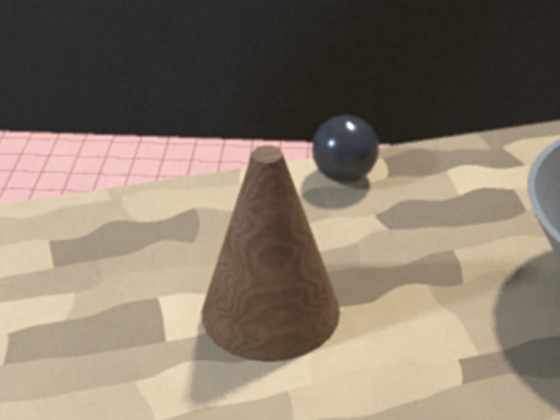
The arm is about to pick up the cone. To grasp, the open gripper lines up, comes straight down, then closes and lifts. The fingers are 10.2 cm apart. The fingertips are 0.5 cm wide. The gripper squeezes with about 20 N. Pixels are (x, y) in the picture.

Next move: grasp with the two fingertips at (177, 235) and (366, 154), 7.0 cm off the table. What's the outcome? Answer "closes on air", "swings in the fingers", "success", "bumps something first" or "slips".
success
